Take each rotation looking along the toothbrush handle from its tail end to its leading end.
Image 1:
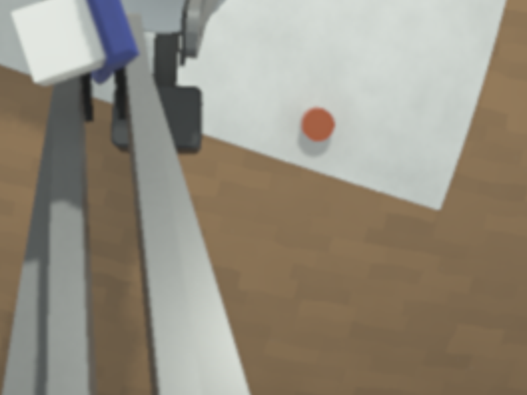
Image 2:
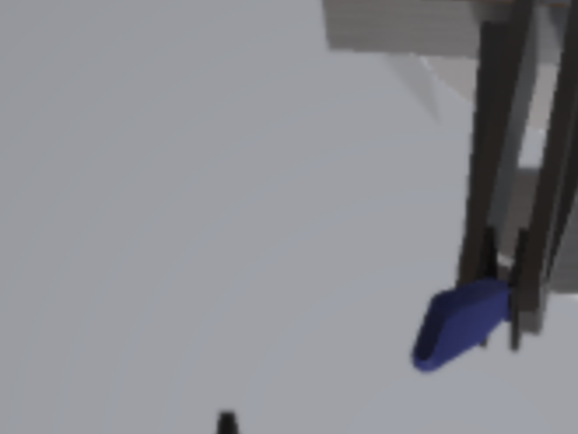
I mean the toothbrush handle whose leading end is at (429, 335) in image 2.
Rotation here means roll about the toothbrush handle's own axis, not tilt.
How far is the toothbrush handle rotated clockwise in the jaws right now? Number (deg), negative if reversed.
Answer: -15

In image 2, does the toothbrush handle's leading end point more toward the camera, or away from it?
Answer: Toward
